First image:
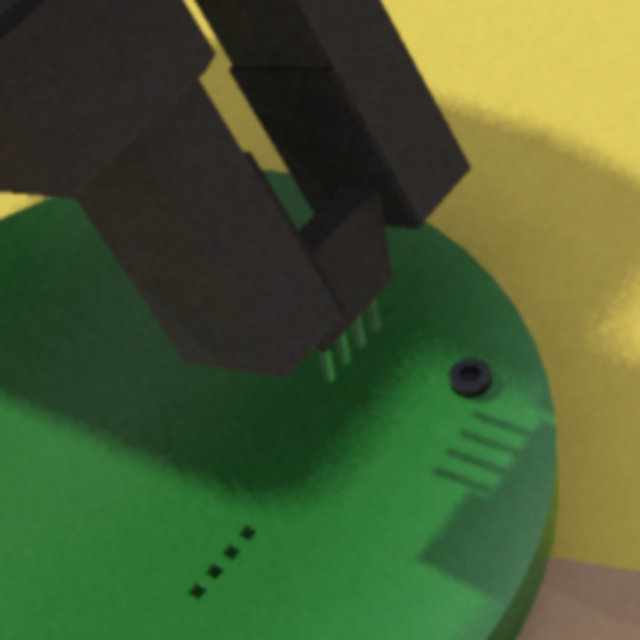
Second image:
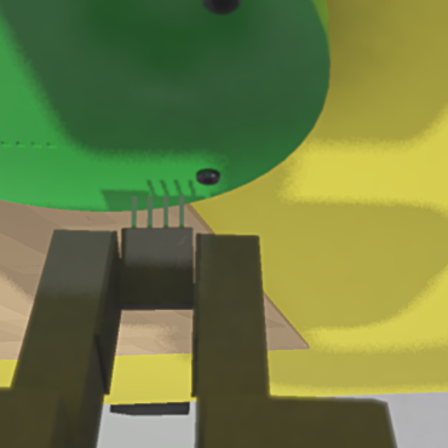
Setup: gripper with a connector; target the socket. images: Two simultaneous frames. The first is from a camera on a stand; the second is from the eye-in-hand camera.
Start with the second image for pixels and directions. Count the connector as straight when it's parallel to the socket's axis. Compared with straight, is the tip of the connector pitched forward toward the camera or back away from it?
The tip is pitched back away from the camera.
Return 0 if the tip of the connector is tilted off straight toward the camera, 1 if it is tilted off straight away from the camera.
1
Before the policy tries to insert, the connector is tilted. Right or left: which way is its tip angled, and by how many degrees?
Left, 2.0 degrees
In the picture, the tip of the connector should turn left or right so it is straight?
right
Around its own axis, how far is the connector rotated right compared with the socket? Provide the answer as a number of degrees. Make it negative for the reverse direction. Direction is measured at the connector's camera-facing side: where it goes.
-0.7
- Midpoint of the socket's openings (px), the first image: (223, 561)
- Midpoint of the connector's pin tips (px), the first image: (352, 352)
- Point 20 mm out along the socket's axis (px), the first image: (188, 439)
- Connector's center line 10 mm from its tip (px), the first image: (340, 283)
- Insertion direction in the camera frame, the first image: [0.02, 0.68, 0.73]
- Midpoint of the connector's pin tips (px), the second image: (158, 197)
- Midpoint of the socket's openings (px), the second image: (28, 144)
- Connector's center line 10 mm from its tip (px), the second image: (157, 254)
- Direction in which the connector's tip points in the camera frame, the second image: [-0.01, -0.94, 0.35]
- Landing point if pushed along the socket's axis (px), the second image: (160, 150)
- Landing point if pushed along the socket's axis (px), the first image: (362, 404)
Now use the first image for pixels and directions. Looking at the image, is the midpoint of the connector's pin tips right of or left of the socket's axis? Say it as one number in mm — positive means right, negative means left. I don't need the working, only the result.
16.6
